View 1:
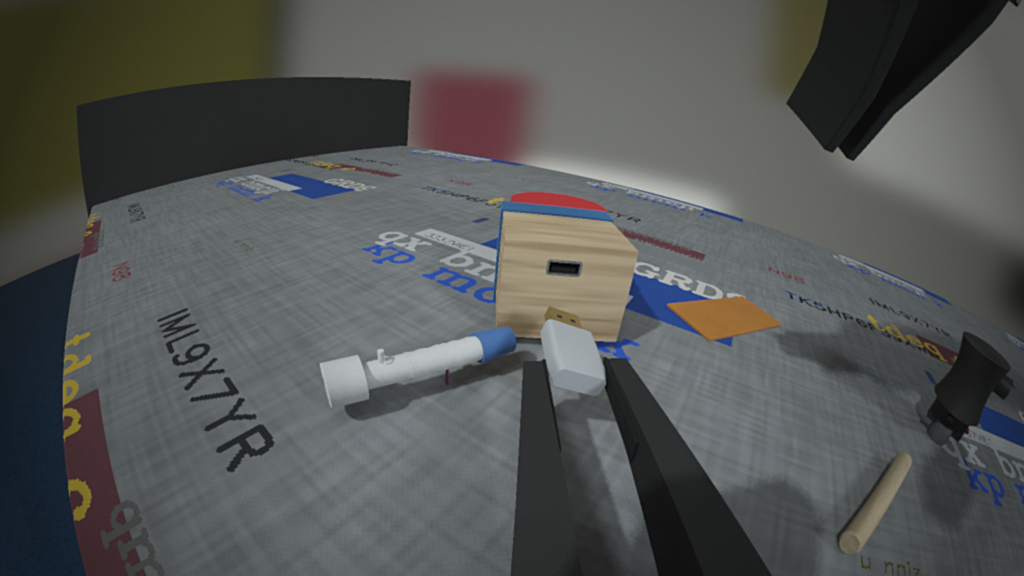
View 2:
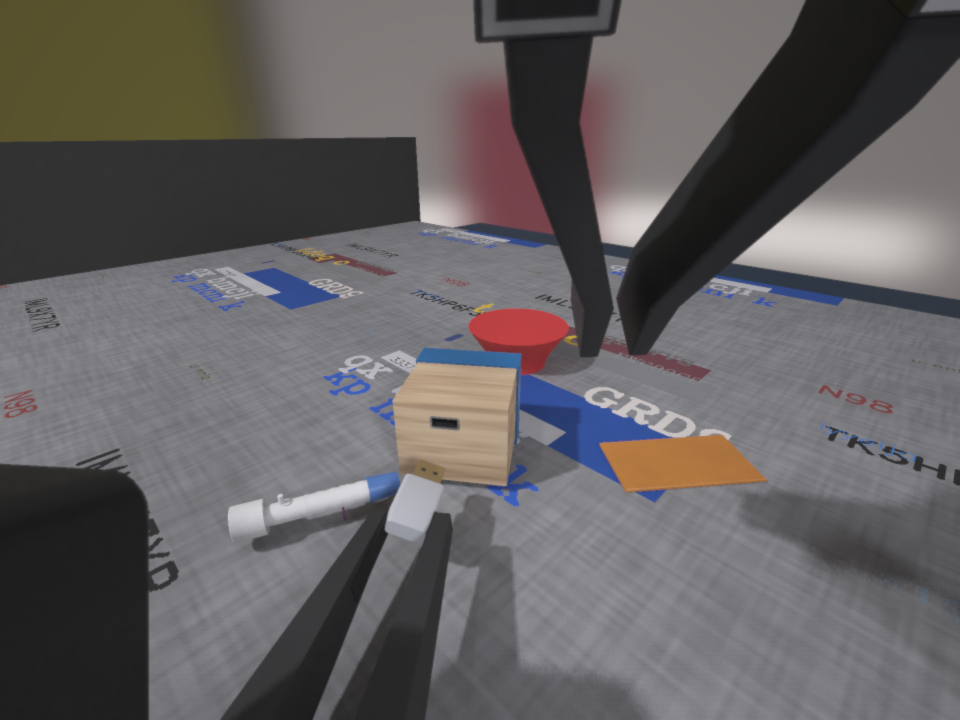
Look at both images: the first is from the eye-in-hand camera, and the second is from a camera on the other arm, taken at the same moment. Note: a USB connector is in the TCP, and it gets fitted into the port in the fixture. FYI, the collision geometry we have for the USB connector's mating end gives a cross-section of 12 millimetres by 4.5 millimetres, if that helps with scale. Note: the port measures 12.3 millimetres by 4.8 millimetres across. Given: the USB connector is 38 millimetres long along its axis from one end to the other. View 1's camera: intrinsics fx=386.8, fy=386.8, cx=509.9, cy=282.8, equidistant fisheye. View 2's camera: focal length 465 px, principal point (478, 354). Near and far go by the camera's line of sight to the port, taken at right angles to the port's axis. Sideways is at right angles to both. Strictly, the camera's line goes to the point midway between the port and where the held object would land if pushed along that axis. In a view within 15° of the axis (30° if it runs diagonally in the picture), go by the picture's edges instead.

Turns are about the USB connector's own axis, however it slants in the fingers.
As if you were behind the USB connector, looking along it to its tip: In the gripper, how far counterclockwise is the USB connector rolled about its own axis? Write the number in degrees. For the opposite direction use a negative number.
-21
